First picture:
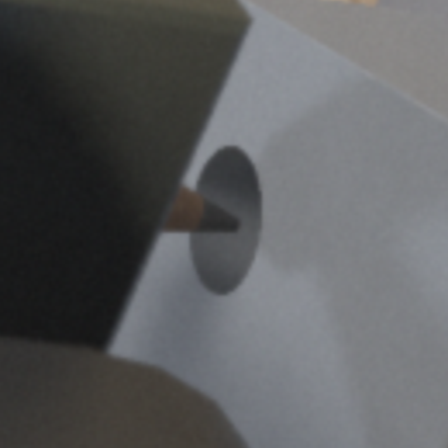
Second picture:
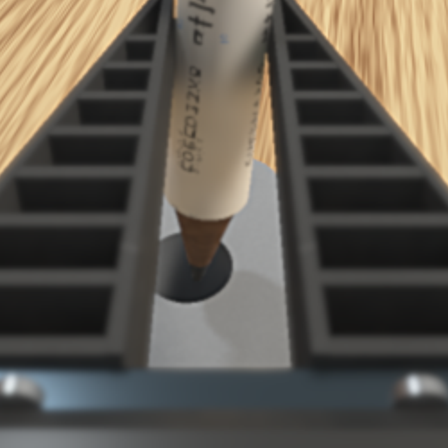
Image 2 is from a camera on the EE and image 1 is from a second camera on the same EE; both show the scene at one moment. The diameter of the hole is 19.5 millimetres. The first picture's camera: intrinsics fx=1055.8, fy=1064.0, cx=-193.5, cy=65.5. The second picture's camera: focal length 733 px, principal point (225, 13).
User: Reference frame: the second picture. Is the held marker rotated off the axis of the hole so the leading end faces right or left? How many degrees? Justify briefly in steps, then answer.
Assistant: Leading end at (197, 278)
50 mm back along its center line: (217, 75)
If it were straight, that would be at (191, 90)
The difference has a component of 27.0 px right
At about 5.5 px/mm, that's 27.0 / 5.5 = 4.9 mm
Its tail end leans asin(4.9 / 50) = 6° that way, so its leading end points left
So: left, 6 degrees

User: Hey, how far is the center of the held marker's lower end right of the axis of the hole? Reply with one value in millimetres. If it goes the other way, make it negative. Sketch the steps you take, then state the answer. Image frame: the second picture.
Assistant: Leading end at (197, 278), hole at (188, 265)
Gap along the axis ≈ 0.3 mm
Pushed straight in, it lands at (197, 279)
Its miss has a component of 8.4 px right
Scale that way ≈ 4.64 px/mm
Offset = 8.4 / 4.64 = 1.8 mm
So: 1.8

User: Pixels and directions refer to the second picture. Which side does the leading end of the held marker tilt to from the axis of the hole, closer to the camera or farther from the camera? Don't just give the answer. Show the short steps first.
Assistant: Leading end at (197, 278)
50 mm back along its center line: (217, 75)
If it were straight, that would be at (191, 90)
The difference has a component of 16.9 px farther from the camera
At about 3.28 px/mm, that's 16.9 / 3.28 = 5.2 mm
Its tail end leans asin(5.2 / 50) = 6° that way, so its leading end points closer to the camera
So: closer

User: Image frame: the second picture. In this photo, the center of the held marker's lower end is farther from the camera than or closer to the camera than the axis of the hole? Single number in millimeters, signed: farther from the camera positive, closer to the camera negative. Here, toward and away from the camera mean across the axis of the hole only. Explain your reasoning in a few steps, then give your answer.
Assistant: The second picture: leading end at (197, 278), hole at (188, 265)
The first picture: leading end at (236, 225), hole at (223, 219)
Let g be the gap along the axis, d the offset away from the second picture's camera, and s the offset to the right in the second picture
s ≈ 1.8 mm
In the second picture it looks -2.8 mm out along the axis: 0.64 g + 0.77 d - 0.01 s = -2.8
In the first picture it looks -1.7 mm out along the axis: 0.89 g + 0.38 d - 0.24 s = -1.7
Solving: g = 0.2 mm, d = -3.8 mm
So: -3.8

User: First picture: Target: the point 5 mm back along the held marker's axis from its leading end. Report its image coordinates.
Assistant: (199, 214)

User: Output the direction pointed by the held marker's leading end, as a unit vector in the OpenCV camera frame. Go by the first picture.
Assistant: [0.96, 0.27, 0.04]

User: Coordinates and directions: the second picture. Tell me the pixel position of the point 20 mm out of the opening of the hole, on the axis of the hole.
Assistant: (185, 198)

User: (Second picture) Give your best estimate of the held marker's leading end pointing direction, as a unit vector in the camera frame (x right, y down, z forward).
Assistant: [-0.09, 0.90, 0.42]

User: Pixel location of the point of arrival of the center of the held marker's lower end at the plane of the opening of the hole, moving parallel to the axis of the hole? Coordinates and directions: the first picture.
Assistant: (238, 225)
